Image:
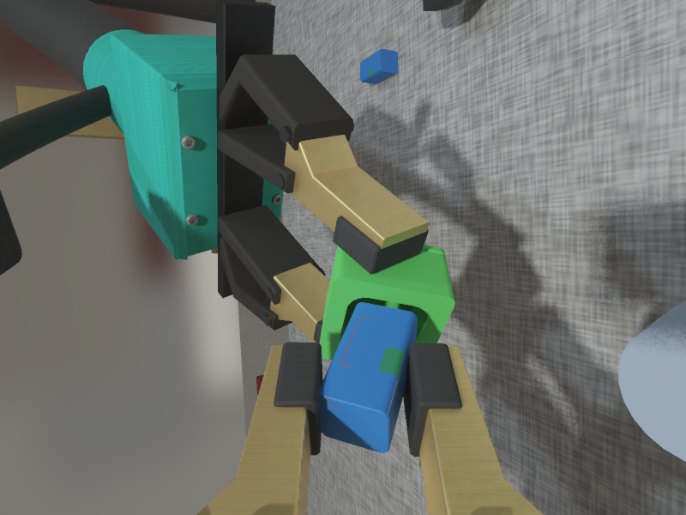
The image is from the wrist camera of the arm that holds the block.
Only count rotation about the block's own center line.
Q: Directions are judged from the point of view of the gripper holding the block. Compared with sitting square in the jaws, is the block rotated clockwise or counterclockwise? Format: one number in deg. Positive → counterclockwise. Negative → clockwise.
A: 3
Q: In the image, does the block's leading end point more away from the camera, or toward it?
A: away
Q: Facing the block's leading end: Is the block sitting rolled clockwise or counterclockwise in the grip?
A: clockwise
